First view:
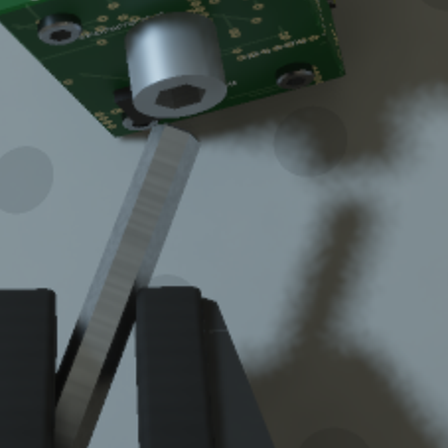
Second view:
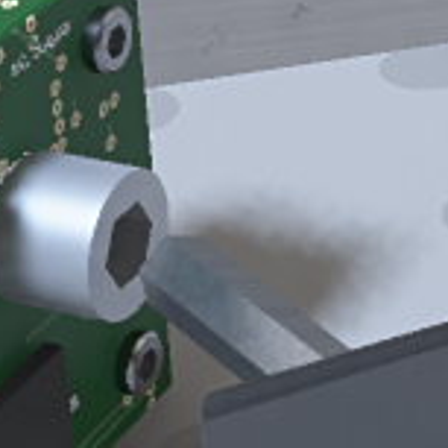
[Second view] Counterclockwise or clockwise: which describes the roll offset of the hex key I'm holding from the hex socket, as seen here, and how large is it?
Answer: Clockwise, 21°.

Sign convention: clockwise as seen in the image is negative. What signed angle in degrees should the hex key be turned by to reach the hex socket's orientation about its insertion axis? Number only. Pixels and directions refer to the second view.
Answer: 21

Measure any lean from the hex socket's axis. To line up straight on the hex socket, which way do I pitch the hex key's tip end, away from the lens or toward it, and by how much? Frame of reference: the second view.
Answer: Toward the lens, 25°

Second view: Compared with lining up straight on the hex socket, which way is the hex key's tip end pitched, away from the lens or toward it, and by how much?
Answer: Away from the lens, 25°

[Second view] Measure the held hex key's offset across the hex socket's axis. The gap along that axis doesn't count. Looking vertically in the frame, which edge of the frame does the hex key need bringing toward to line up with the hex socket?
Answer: The top edge

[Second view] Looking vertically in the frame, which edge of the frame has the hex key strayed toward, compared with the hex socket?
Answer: The bottom edge

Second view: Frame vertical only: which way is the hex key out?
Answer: Toward the bottom

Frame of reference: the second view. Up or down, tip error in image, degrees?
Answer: Up 17°
